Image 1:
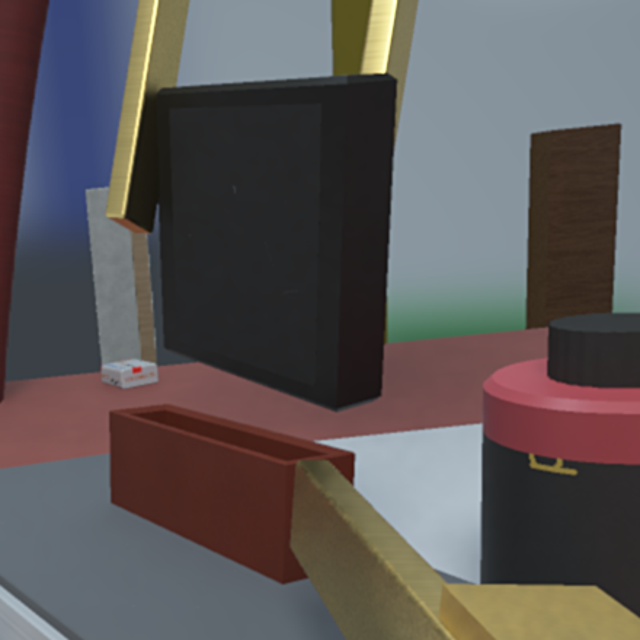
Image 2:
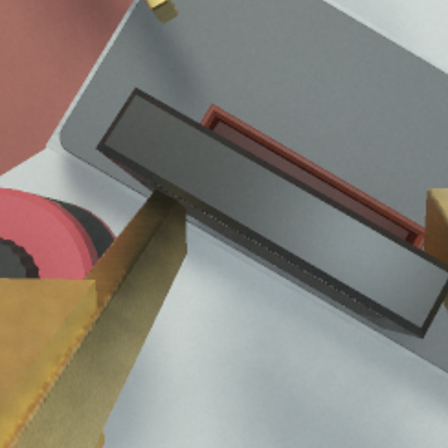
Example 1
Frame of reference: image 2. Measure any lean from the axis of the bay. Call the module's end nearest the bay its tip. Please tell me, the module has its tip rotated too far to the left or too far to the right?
Too far to the right.
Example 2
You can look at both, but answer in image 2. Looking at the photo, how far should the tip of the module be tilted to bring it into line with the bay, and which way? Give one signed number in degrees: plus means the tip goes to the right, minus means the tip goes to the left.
-2°
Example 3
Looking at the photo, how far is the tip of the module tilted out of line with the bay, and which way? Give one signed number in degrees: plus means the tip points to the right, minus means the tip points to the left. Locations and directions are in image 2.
2°
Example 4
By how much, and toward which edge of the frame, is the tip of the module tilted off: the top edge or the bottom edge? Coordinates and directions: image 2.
9° toward the bottom edge
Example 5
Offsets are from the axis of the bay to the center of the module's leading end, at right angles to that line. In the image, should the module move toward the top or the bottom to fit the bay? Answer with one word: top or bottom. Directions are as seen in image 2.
top
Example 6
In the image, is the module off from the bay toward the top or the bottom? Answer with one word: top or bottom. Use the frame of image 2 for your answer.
bottom
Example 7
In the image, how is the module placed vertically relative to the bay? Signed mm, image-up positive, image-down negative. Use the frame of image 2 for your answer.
-12.3 mm
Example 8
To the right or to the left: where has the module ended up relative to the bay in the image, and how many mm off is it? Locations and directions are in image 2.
To the left, 6.6 mm
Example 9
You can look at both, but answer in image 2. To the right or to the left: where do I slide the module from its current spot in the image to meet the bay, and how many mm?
To the right, 6.6 mm
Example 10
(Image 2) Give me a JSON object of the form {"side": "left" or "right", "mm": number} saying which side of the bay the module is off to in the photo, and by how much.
{"side": "left", "mm": 6.6}
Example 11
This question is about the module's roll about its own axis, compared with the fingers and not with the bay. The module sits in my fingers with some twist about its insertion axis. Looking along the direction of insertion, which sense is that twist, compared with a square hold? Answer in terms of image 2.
Clockwise
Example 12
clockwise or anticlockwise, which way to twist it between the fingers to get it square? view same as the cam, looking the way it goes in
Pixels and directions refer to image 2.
anticlockwise
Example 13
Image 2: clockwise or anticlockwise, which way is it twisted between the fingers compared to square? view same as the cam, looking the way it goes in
clockwise
